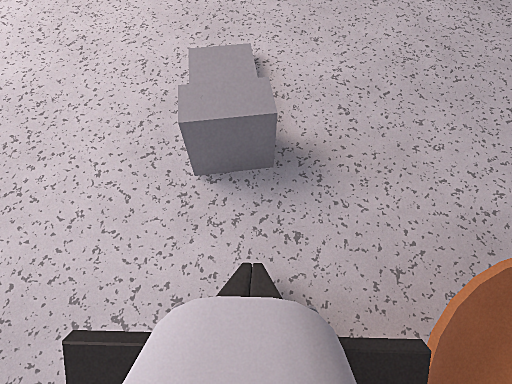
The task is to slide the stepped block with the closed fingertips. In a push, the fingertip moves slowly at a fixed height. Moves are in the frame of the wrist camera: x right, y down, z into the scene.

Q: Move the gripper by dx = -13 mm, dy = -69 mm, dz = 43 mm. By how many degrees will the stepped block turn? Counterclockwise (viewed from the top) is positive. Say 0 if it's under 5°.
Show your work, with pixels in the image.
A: The push goes from (252, 270) to (232, 142).
In the image, it goes mostly up.
The center of mass is at (227, 109). Projected to the push's height, it's at (227, 116).
The push's line passes through the center of mass.
Pushing up, through the center of mass, slides it with almost no turn.
Answer: 0
